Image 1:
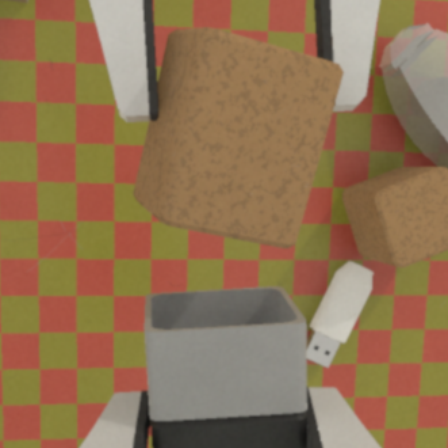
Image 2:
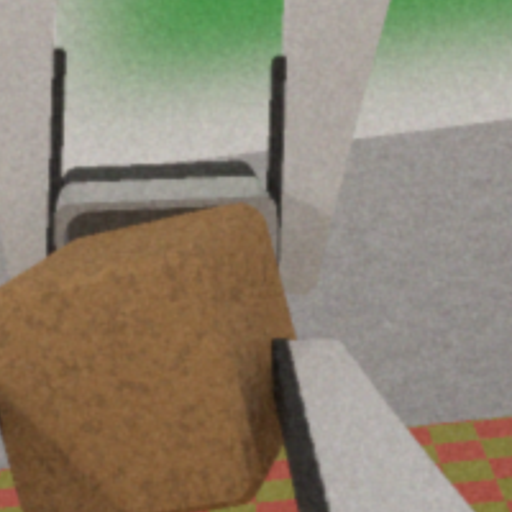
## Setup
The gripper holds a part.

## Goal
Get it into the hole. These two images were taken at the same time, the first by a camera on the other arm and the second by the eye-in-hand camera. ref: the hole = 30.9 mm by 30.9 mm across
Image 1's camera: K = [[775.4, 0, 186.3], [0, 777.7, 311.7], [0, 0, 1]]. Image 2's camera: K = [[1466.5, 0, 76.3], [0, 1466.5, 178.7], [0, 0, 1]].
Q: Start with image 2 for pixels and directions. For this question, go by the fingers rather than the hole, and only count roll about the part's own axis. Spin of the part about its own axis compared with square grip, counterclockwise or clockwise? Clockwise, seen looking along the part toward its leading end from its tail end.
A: counterclockwise
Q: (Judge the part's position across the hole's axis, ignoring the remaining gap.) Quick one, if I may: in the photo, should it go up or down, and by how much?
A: Down, 3 mm
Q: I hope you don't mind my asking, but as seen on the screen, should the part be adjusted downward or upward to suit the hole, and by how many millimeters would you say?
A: Downward, 3 mm
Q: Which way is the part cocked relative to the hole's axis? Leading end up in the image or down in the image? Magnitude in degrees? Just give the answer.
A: 0°
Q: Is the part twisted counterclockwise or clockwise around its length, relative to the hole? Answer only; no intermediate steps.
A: counterclockwise
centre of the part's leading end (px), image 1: [209, 223]
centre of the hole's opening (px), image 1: [219, 307]
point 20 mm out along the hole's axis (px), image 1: [216, 218]
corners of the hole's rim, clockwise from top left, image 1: [150, 294], [277, 287], [300, 321], [150, 330]
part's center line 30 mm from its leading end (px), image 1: [245, 81]
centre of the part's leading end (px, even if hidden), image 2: [184, 323]
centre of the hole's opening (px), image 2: [168, 308]
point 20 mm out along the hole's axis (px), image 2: [174, 343]
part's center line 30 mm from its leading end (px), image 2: [126, 384]
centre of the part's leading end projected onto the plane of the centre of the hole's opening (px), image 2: [178, 291]
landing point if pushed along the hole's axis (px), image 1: [213, 310]
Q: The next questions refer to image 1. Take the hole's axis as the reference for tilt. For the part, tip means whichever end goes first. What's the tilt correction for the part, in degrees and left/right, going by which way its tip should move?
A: 16° right
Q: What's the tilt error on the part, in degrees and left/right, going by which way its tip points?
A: 16° left
